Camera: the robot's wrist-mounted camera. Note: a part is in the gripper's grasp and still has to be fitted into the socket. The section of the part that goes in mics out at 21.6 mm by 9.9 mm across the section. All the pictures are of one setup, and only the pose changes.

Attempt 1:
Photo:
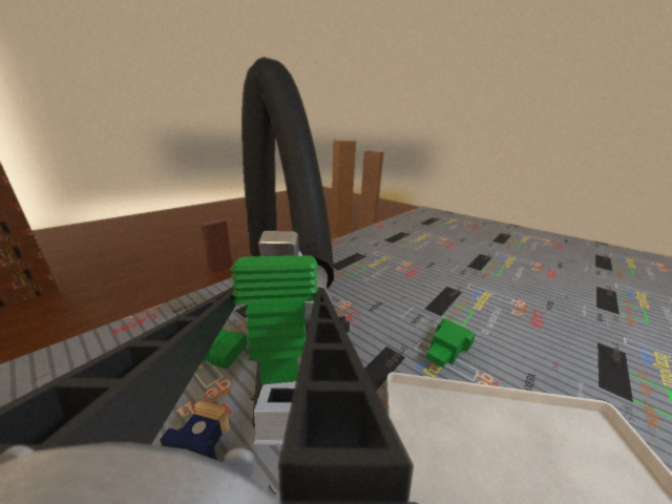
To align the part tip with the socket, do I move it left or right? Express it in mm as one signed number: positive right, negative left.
4

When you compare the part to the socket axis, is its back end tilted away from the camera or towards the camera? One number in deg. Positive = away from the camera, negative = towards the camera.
2
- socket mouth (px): x=286, y=395
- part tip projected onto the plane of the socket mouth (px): x=281, y=411

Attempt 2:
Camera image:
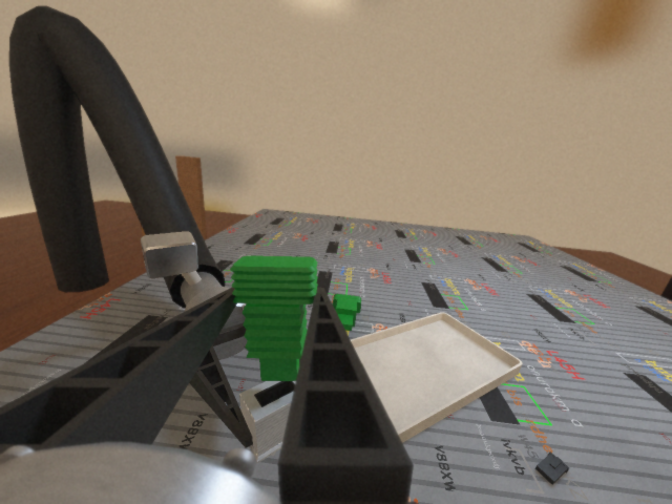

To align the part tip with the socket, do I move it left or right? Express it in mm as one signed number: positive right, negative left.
-3

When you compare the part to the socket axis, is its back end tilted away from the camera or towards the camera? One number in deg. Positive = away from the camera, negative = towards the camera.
-2
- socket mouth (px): x=276, y=391
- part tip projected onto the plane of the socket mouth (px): x=281, y=388

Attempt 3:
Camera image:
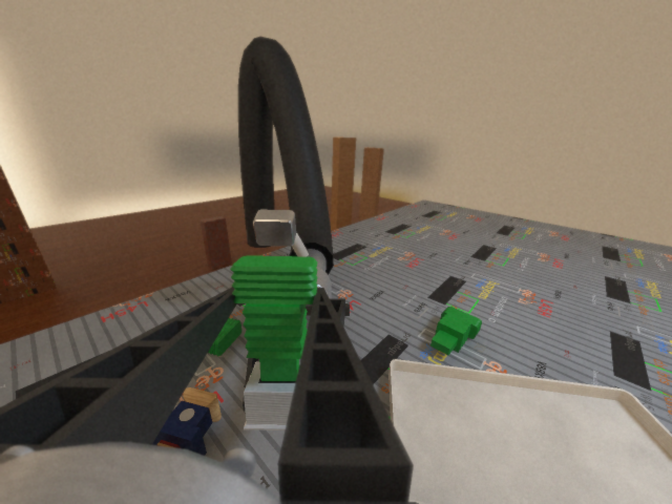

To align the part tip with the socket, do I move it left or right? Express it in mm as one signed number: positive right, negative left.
0

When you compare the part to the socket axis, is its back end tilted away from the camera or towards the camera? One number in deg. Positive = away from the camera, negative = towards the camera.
0
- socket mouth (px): x=280, y=375
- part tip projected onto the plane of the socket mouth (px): x=280, y=375

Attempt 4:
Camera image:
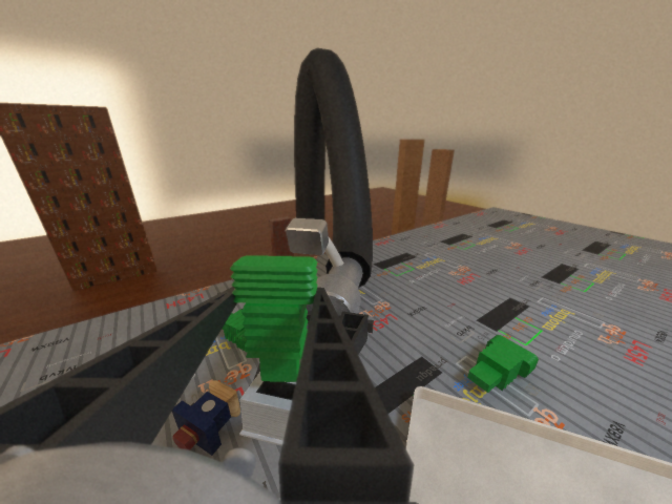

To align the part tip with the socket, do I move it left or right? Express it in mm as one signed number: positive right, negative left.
-2

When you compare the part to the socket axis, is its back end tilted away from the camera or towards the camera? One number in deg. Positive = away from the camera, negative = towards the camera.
1
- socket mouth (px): x=278, y=388
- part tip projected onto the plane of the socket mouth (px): x=281, y=388

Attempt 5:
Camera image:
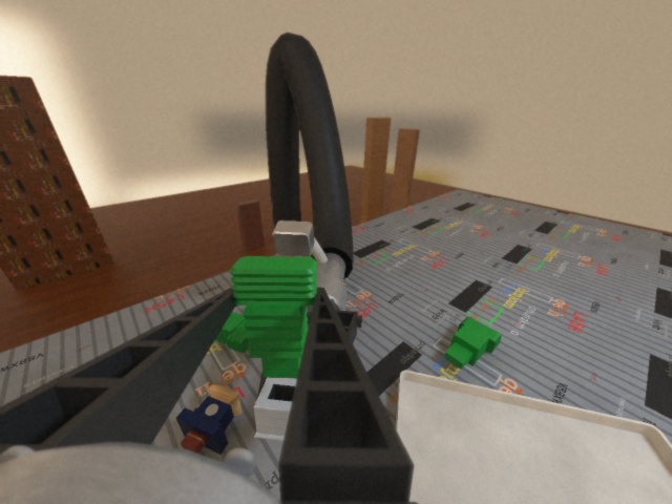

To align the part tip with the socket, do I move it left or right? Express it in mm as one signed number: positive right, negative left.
2

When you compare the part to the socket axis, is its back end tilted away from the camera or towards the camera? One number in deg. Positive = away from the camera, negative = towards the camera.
1
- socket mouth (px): x=287, y=393
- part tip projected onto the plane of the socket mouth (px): x=284, y=400

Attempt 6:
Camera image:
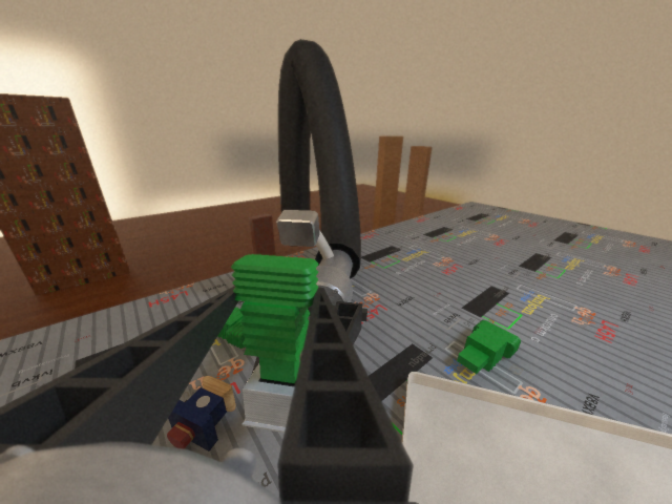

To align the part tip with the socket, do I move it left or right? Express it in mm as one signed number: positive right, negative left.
0

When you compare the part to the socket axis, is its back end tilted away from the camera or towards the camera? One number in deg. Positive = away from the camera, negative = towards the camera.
0
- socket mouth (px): x=280, y=376
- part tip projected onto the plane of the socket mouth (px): x=280, y=377

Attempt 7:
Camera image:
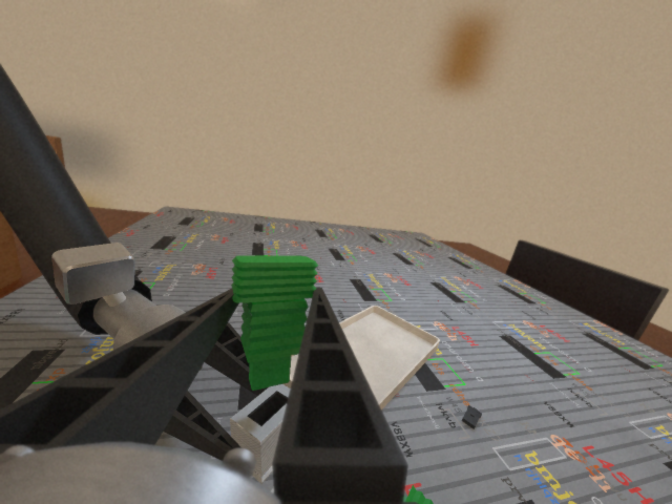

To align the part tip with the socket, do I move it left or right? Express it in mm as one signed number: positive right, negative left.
0

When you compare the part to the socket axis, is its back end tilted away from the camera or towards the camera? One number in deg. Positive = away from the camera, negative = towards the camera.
5
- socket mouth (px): x=269, y=407
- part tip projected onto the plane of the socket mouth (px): x=269, y=407

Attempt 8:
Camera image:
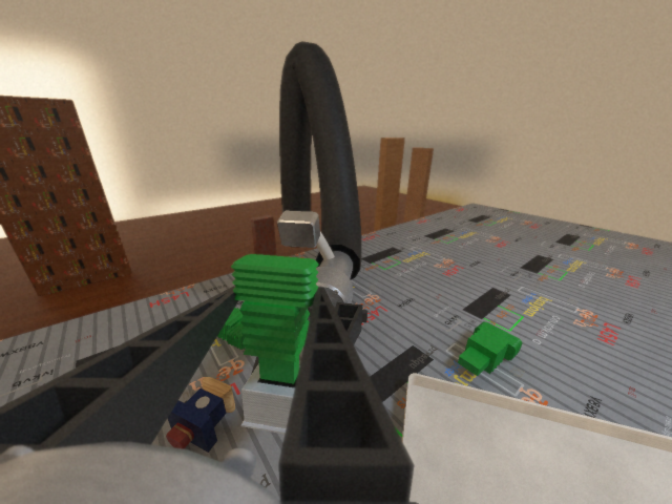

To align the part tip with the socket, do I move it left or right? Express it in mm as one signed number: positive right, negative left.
0

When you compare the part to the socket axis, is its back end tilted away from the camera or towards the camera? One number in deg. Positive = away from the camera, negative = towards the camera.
0
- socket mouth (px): x=280, y=377
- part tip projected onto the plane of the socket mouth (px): x=280, y=377
